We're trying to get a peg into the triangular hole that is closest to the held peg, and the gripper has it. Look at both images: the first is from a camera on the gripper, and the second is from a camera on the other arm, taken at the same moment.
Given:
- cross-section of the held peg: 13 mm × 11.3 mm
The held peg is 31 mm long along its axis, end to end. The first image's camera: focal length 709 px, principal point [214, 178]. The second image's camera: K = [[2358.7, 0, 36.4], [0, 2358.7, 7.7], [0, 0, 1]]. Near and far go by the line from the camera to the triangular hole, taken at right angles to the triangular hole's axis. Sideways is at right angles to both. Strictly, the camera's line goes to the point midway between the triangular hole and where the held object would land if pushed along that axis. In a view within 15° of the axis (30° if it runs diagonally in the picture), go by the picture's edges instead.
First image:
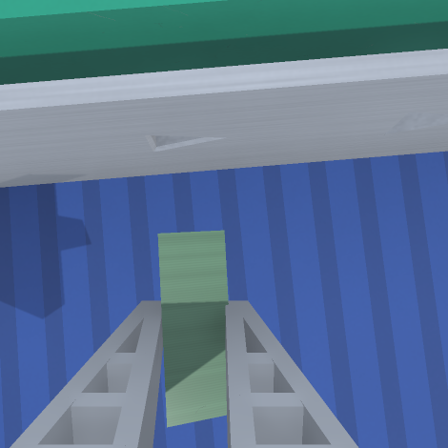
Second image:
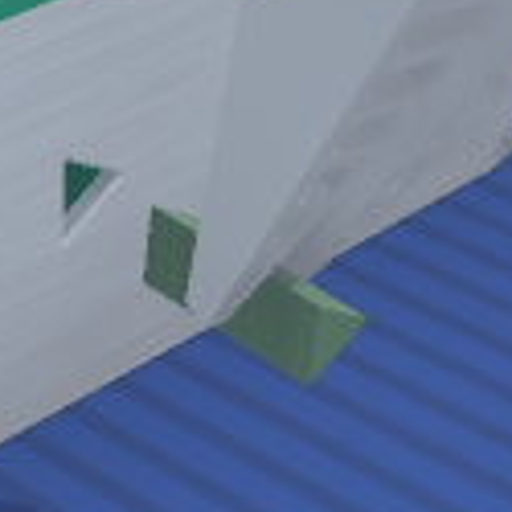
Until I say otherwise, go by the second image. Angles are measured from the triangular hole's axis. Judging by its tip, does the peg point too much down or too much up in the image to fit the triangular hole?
up

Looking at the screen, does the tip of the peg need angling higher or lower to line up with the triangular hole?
Lower

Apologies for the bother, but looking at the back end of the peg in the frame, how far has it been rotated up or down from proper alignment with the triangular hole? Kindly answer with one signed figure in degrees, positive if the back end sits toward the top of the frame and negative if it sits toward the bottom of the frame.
-3.4°
